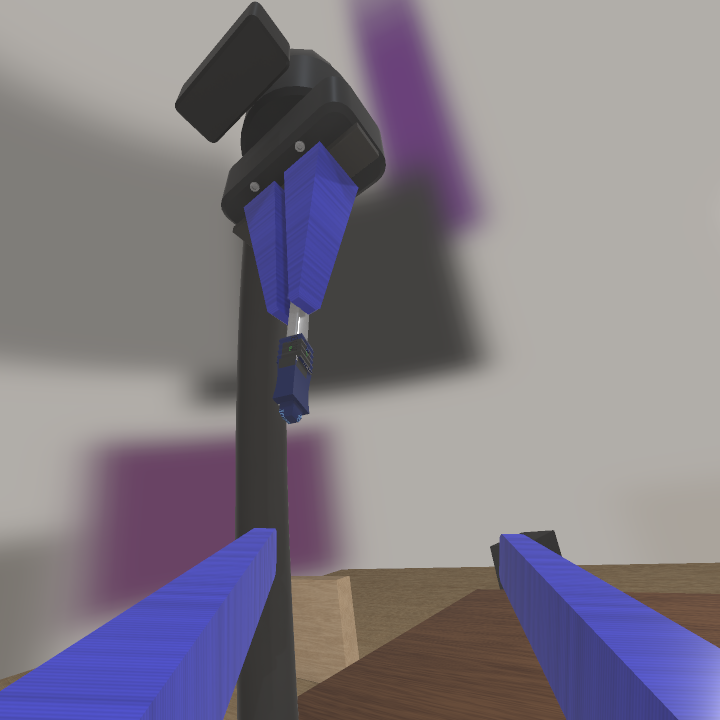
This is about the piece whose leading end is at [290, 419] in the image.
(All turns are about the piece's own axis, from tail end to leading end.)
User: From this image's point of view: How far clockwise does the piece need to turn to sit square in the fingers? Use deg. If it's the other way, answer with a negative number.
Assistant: -19
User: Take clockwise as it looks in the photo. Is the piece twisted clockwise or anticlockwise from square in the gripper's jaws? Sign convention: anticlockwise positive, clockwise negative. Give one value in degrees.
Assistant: -19
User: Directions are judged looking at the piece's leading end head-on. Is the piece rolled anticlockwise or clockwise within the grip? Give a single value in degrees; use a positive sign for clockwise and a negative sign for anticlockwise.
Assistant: +19
